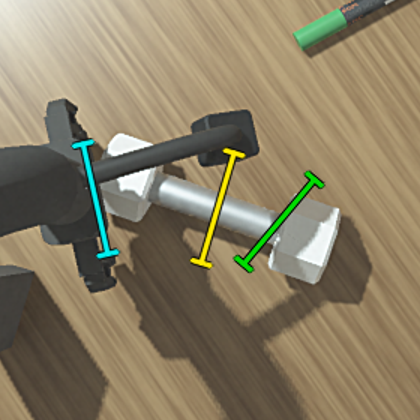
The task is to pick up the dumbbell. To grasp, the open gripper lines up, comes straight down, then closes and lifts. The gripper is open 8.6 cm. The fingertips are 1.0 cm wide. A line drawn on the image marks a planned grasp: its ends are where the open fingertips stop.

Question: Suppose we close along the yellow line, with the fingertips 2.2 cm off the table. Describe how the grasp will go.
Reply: It's held firmly, and lifts cleanly.
